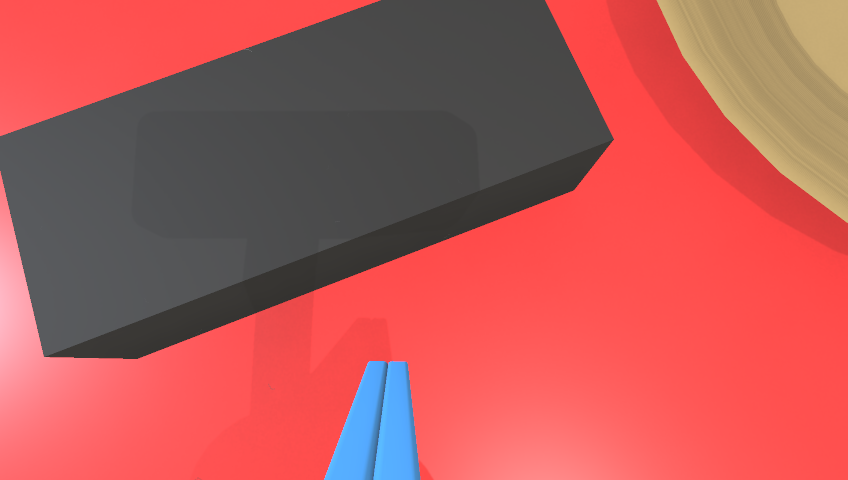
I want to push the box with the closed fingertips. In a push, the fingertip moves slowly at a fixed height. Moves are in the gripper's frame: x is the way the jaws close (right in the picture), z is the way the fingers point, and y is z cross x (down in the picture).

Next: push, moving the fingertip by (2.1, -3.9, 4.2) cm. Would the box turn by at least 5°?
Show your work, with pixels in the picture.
The push goes from (389, 380) to (483, 131).
In the picture, it goes mostly up.
The center of mass is at (316, 167). Projected to the push's height, it's at (304, 147).
The push's line passes right of the center of mass.
Pushing up, right of the center of mass, turns it counterclockwise.
Answer: Yes
